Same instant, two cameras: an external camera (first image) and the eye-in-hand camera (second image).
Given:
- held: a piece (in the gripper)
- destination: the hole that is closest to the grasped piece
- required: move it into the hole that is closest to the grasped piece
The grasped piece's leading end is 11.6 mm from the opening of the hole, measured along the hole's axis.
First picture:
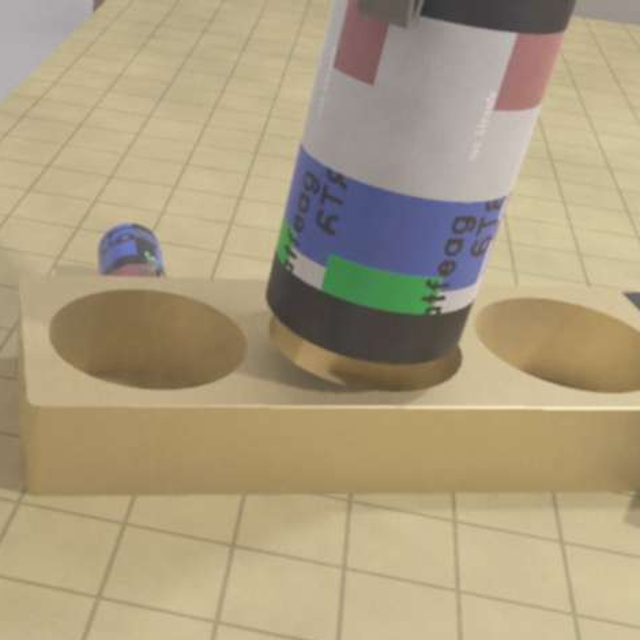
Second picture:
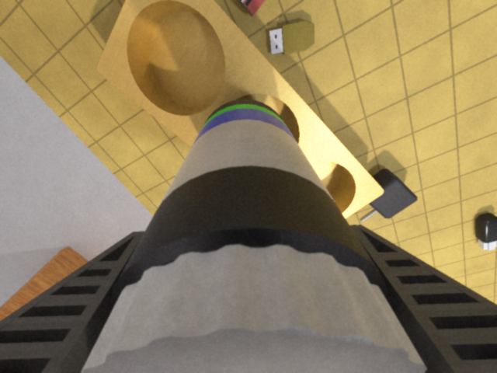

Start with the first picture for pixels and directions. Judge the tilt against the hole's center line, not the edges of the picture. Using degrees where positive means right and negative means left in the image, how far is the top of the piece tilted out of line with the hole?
3°

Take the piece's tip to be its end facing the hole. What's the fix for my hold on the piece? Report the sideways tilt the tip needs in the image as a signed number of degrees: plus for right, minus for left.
3°

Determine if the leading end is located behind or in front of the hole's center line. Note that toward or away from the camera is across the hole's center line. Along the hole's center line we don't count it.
in front

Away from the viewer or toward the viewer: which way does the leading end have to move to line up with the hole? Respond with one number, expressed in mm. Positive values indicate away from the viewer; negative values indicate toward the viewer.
+8.4

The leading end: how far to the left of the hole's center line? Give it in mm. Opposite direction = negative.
+2.8

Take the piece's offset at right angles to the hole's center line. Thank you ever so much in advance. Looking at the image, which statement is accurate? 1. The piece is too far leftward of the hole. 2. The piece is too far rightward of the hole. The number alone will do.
1

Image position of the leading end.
[360, 318]

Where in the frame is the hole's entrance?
[365, 339]

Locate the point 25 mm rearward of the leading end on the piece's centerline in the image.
[381, 246]

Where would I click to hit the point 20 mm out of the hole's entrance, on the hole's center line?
[377, 285]

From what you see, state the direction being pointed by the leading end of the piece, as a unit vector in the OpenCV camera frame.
[-0.15, 0.84, 0.52]

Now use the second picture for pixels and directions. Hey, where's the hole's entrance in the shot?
[257, 139]

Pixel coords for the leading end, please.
[244, 145]

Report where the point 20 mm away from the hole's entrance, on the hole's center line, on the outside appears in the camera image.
[256, 148]

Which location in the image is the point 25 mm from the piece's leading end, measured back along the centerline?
[245, 159]

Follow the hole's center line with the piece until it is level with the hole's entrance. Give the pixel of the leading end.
[245, 140]

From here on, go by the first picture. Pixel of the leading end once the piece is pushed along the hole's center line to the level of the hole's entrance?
[353, 349]

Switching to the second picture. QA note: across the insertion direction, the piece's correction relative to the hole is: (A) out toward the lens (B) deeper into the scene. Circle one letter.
A

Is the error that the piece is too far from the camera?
Yes
